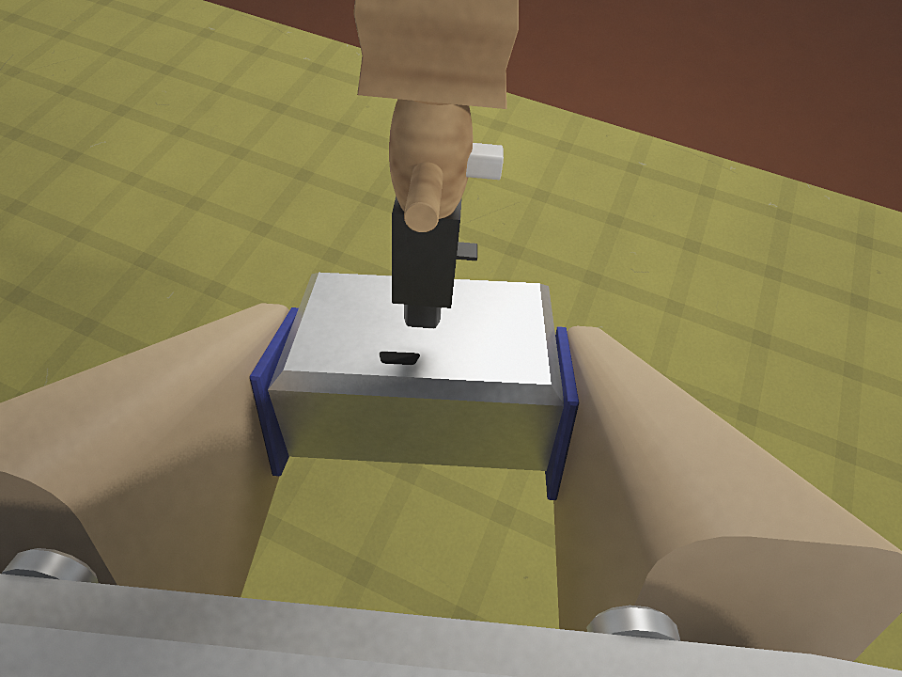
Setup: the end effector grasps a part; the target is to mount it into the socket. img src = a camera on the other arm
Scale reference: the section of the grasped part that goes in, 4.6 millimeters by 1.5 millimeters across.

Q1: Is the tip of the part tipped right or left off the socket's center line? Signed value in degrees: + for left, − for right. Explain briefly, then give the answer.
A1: Tip at [421, 323]
30 mm back along its center line: [435, 67]
If it were straight, that would be at [418, 64]
The difference has a component of 16.8 px right
At about 11.73 px/mm, that's 16.8 / 11.73 = 1.4 mm
Its rear end leans asin(1.4 / 30) = 3° that way, so its tip points left
Final answer: 3
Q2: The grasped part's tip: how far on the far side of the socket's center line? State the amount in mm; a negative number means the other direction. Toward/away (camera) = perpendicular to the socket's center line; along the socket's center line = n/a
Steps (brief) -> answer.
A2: Tip at [421, 323], socket at [398, 358]
Gap along the axis ≈ 3.1 mm
Pushed straight in, it lands at [421, 341]
Its miss has a component of 15.8 px away from the camera
Scale that way ≈ 5.63 px/mm
Offset = 15.8 / 5.63 = 2.8 mm
Final answer: 2.8
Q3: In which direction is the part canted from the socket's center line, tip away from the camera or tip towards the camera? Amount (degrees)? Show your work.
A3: If it were straight, the part would be seen about 47° from end-on
It's seen about 47° from end-on
Its rear end leans 47 - 47 = 0°
Final answer: 0°
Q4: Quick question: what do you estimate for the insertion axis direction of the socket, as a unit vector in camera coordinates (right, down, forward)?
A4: [-0.03, 0.71, 0.70]
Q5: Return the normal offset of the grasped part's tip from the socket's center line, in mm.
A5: 4.1
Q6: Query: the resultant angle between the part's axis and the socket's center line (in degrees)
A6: 3
